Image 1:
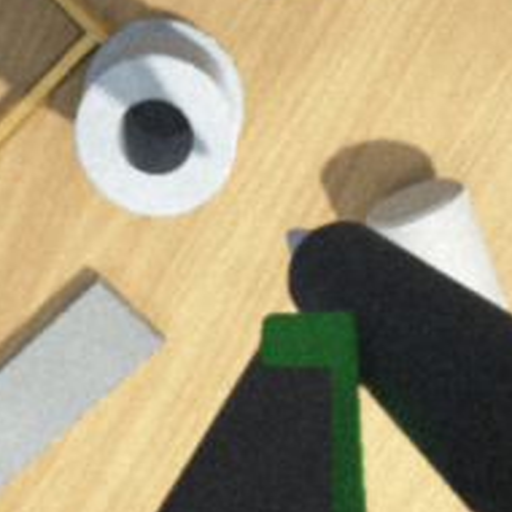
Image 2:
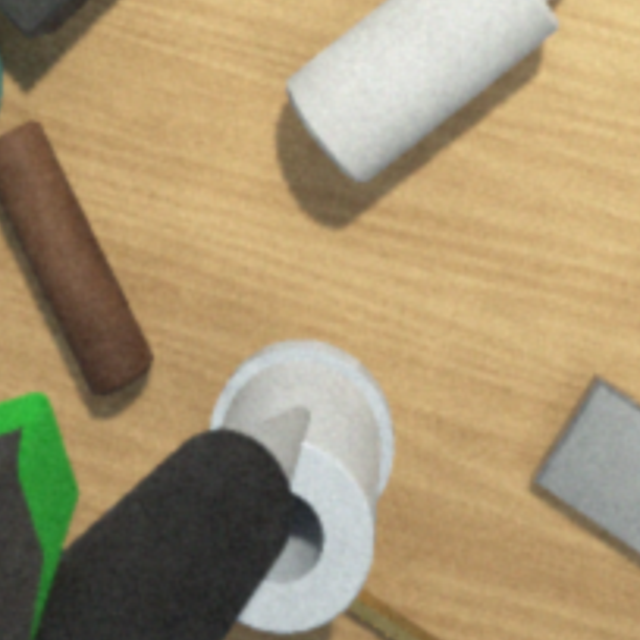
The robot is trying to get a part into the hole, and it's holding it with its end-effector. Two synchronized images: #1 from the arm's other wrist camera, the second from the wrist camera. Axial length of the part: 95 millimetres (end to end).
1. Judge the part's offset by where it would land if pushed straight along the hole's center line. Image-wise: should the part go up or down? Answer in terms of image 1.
Up
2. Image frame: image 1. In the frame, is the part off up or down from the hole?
down
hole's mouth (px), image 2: (278, 536)
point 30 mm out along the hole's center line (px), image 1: (144, 181)
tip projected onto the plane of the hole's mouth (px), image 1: (285, 203)
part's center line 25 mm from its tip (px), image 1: (329, 265)
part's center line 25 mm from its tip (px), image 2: (245, 480)
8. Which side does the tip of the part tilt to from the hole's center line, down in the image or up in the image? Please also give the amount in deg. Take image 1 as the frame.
6.7° down
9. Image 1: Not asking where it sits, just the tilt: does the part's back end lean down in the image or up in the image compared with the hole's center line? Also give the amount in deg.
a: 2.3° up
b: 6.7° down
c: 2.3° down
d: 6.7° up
d
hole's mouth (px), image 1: (155, 137)
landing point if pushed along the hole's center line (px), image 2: (314, 363)
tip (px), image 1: (292, 234)
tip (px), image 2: (301, 415)
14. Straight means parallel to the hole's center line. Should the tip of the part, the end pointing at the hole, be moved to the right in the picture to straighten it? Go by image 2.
No
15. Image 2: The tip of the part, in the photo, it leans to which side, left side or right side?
right
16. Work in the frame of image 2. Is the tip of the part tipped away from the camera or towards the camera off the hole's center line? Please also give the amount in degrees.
3.1° away
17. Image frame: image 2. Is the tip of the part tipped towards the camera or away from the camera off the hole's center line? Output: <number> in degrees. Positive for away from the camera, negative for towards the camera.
3.1
